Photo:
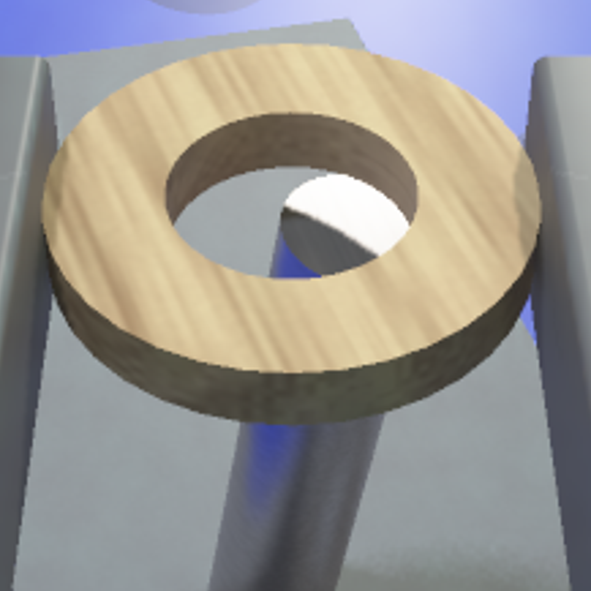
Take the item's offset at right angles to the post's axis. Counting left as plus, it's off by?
3.9 mm
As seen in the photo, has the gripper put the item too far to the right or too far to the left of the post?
It has put it too far to the left.
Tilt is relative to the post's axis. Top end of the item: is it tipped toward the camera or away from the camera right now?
away
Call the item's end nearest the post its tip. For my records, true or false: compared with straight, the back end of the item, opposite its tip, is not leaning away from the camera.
False
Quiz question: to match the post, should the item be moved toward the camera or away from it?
Away from it
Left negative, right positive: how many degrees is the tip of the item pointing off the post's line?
8°
